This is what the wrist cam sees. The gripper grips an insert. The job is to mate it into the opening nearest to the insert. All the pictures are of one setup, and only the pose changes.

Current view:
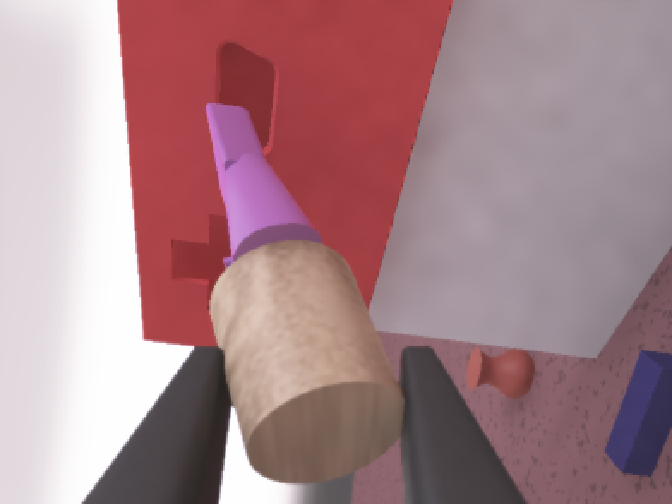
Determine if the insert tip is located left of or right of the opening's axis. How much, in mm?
1 mm left
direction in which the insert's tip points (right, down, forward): [-0.29, -0.80, 0.53]
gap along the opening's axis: 8 mm

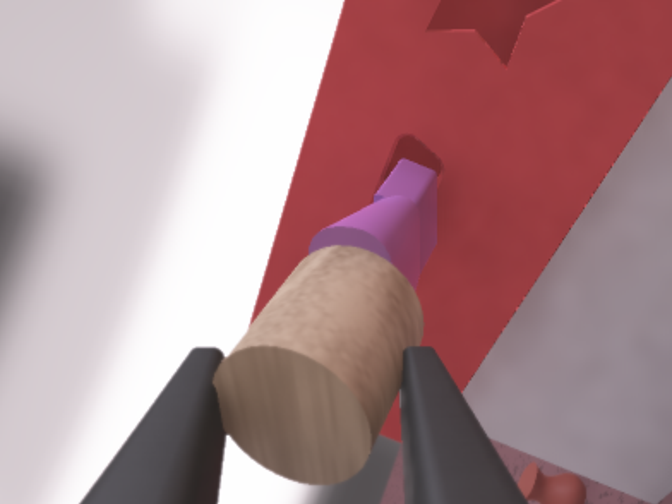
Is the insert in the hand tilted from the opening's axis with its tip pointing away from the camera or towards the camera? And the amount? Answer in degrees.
0.6° away
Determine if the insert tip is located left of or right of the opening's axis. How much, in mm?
5 mm right
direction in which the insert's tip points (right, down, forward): [0.33, -0.64, 0.70]
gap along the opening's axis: 2 mm
